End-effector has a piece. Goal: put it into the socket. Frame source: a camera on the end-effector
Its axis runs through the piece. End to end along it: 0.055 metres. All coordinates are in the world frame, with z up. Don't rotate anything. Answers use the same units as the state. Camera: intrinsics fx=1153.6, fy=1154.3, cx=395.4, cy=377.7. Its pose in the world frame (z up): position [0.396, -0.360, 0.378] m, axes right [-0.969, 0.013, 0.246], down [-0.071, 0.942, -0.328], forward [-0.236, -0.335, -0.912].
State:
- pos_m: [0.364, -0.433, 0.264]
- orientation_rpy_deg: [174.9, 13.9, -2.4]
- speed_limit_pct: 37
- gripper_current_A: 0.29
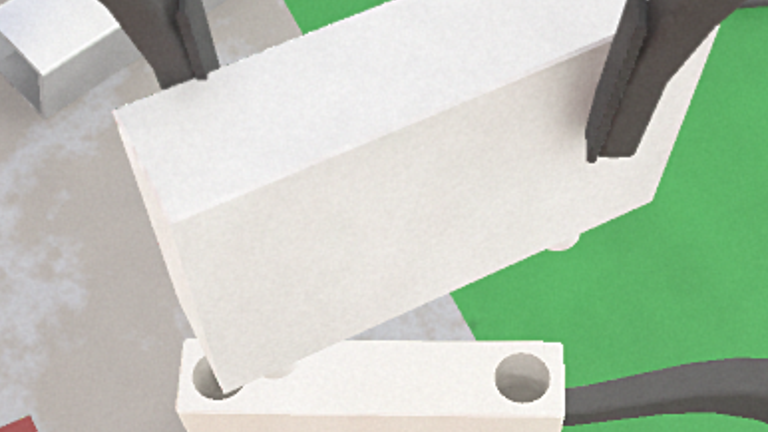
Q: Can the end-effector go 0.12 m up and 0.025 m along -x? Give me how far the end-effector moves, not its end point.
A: [-0.025, 0.000, 0.120]

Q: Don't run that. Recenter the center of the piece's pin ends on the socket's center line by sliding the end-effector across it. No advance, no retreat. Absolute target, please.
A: [0.372, -0.425, 0.263]
